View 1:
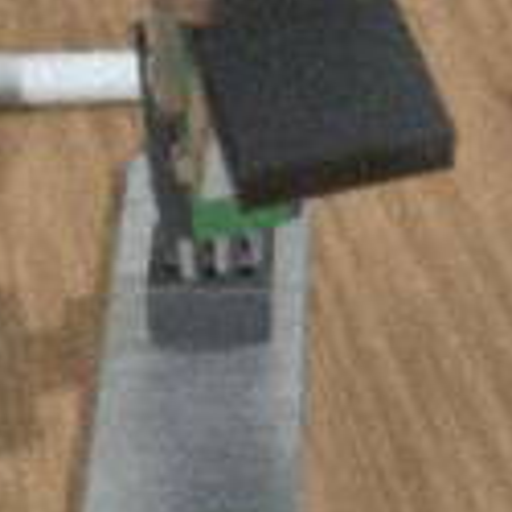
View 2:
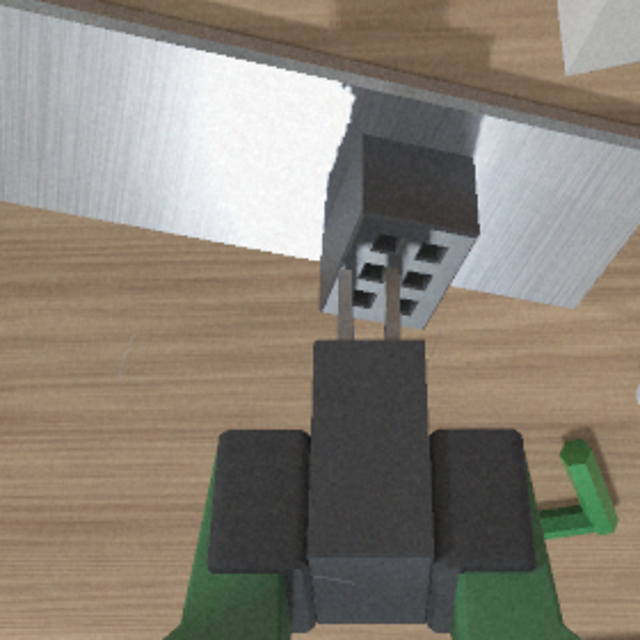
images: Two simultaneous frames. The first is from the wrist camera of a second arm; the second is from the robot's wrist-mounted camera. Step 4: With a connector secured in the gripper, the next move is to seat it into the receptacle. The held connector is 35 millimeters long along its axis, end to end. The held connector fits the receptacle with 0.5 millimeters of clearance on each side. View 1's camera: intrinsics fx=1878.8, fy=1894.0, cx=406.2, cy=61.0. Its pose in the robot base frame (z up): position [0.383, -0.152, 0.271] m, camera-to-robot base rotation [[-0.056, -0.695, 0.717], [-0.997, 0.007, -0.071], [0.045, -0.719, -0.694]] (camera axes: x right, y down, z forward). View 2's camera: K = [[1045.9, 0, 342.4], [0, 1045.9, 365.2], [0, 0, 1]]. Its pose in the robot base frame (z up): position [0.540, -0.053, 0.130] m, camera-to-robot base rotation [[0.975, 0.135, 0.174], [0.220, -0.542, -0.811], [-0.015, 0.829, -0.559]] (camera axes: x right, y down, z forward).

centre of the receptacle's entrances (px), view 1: (211, 254)
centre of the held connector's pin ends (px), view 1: (218, 254)
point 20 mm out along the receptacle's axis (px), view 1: (207, 162)
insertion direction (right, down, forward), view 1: [-0.04, 0.72, 0.69]
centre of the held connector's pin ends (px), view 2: (369, 302)
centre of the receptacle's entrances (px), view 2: (395, 277)
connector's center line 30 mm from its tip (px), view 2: (370, 546)
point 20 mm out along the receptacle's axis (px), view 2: (397, 427)
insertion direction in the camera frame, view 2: [0.02, -0.83, 0.56]
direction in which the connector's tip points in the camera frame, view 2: [0.01, -0.82, 0.58]
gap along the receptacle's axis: 0.0034 m
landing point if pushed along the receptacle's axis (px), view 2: (369, 279)
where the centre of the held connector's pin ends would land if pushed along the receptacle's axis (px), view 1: (218, 269)
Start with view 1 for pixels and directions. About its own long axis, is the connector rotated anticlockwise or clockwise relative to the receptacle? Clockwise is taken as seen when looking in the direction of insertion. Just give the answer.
anticlockwise
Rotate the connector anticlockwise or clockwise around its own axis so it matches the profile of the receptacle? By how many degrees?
clockwise, 16.9°
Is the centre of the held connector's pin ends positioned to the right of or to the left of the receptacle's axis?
right
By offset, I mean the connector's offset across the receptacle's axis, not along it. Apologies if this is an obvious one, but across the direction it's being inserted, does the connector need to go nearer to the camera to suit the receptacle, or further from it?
further
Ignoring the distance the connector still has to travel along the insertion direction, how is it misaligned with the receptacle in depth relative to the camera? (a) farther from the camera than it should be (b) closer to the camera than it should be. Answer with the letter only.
b
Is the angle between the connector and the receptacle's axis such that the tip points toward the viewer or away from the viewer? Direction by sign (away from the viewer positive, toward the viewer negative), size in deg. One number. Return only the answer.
-0.1
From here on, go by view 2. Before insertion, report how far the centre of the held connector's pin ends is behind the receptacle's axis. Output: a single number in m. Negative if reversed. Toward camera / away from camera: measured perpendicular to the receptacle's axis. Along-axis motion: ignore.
0.0003
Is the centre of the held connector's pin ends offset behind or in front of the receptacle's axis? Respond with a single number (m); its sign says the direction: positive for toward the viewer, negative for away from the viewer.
-0.0003
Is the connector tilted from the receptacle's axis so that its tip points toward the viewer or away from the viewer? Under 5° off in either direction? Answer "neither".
neither
